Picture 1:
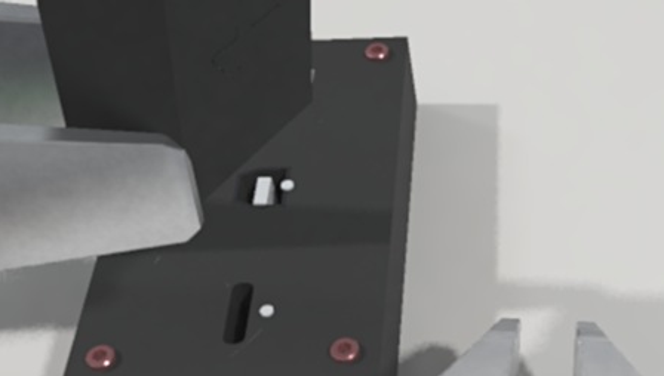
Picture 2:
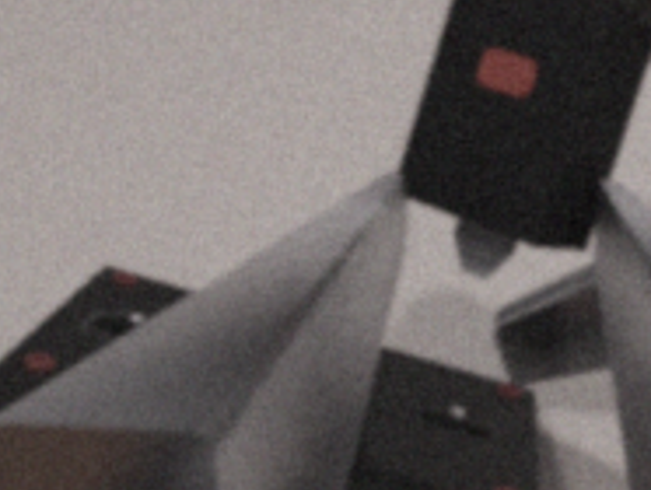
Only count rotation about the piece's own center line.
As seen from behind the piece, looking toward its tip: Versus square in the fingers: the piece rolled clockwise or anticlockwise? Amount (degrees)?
Clockwise, 27 degrees

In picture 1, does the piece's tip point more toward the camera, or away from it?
Away

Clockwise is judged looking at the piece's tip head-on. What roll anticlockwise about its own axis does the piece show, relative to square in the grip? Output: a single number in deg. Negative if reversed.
27
